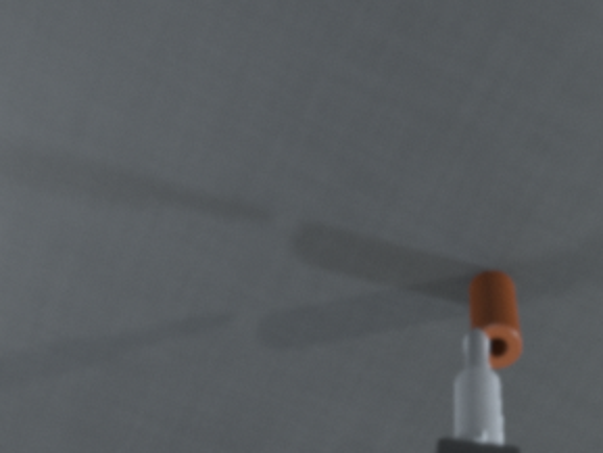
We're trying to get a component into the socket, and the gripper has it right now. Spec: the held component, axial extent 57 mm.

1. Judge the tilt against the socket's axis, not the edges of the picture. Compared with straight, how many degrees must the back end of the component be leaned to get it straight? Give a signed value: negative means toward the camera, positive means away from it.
-6.4°
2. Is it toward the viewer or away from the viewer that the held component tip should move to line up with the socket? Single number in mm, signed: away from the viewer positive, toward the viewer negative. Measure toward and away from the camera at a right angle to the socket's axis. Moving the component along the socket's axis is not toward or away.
5.4
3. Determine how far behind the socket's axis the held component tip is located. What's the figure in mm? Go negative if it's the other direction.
-5.4
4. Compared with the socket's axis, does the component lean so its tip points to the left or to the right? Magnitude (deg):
right, 1.0°
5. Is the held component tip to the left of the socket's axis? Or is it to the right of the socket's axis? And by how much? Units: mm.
left, 3.6 mm
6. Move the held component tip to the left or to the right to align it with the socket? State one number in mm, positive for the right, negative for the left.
3.6
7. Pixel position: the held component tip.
[476, 332]
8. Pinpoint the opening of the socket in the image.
[496, 347]
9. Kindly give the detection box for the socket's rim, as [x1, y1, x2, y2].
[484, 337, 508, 357]
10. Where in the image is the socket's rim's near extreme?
[495, 337]
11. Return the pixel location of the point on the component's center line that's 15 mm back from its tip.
[477, 383]
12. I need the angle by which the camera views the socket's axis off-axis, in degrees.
30.5°
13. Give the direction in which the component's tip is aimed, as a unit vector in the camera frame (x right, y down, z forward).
[0.02, -0.58, 0.81]
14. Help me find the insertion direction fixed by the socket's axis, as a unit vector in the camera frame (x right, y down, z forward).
[0.01, -0.49, 0.87]
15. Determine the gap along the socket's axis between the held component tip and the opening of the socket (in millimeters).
2.9 mm
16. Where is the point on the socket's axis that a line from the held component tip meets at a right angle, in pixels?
[497, 355]
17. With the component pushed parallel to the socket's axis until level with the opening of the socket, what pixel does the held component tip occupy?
[475, 324]
